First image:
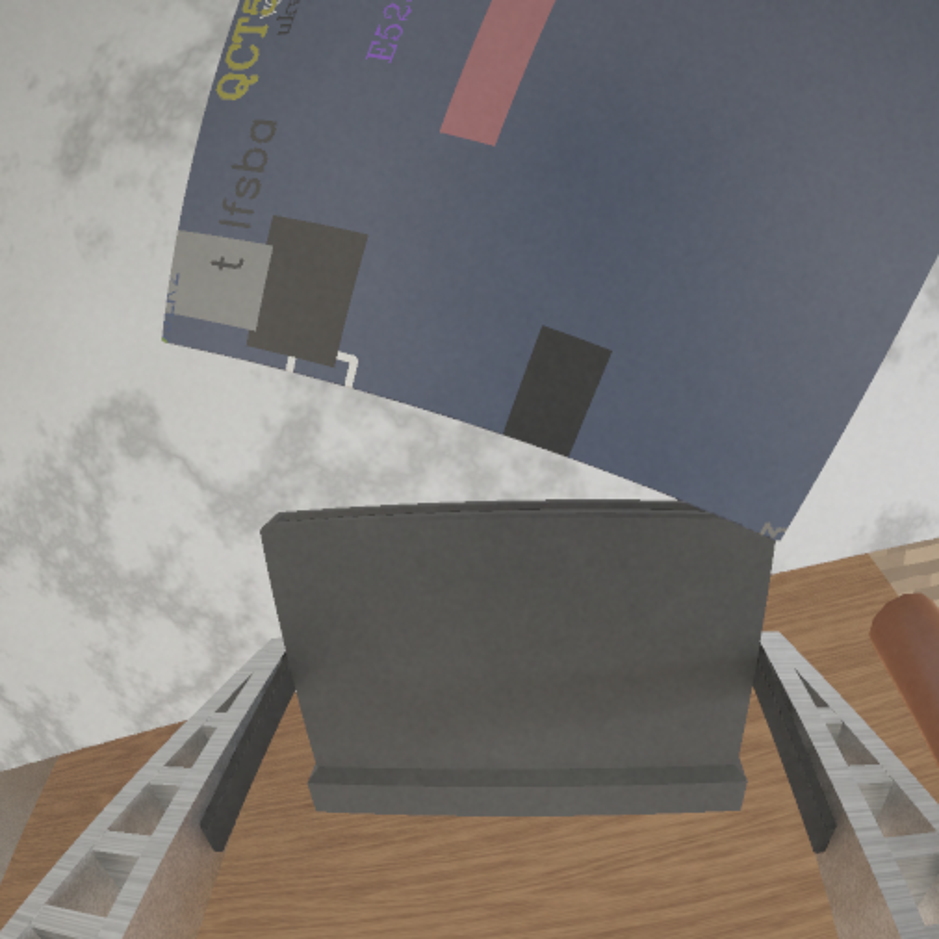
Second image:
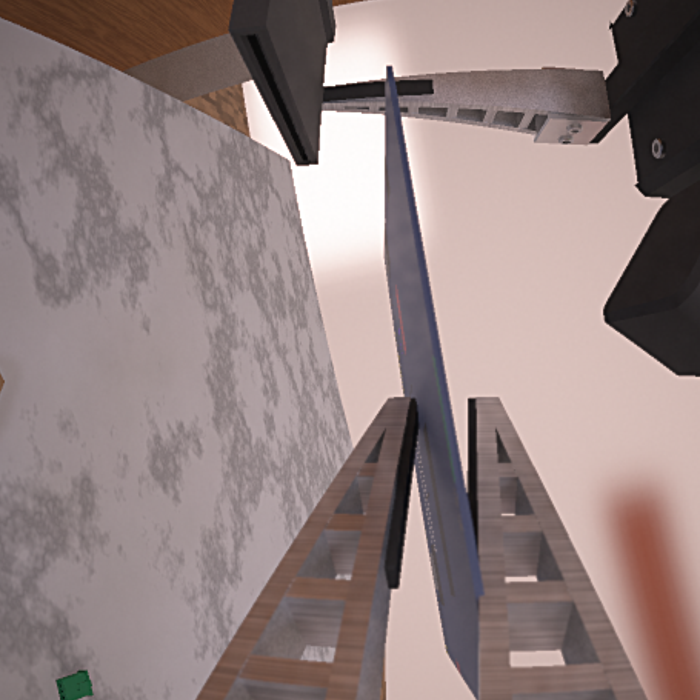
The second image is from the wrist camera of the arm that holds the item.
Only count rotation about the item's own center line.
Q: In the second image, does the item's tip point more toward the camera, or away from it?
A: Away
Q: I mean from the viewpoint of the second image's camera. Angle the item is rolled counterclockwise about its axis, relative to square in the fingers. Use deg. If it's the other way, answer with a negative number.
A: -8.4
